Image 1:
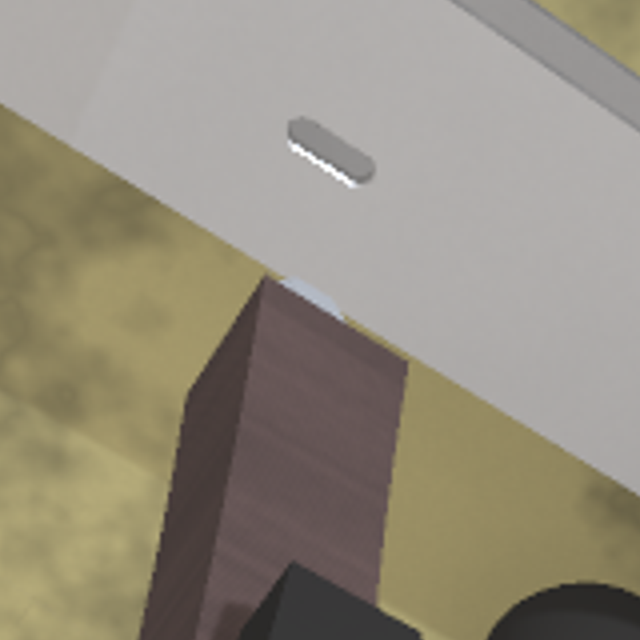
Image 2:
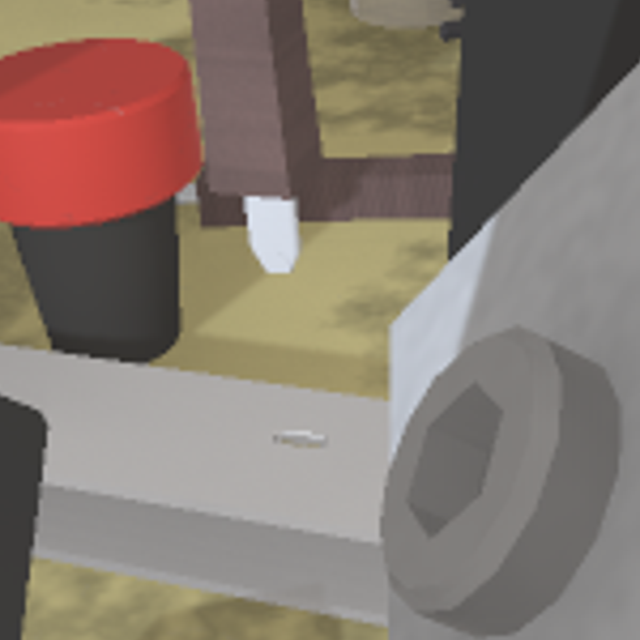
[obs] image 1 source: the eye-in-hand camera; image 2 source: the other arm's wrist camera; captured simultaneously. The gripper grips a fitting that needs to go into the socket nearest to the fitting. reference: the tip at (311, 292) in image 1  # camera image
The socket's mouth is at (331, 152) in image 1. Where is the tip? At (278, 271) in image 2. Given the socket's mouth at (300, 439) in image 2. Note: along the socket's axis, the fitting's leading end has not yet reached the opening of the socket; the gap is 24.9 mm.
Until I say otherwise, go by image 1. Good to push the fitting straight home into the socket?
Yes. It's lined up and straight, so slide it straight in.
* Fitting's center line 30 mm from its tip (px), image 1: (273, 520)
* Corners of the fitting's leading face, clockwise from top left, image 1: (293, 274), (335, 300), (329, 309), (287, 283)
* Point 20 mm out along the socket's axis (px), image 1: (313, 260)
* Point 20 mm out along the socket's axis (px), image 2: (284, 306)
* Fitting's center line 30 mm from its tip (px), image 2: (251, 41)
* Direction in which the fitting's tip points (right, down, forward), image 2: [0.06, 0.90, 0.42]
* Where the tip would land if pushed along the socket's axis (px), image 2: (299, 438)
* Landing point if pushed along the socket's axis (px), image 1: (333, 154)
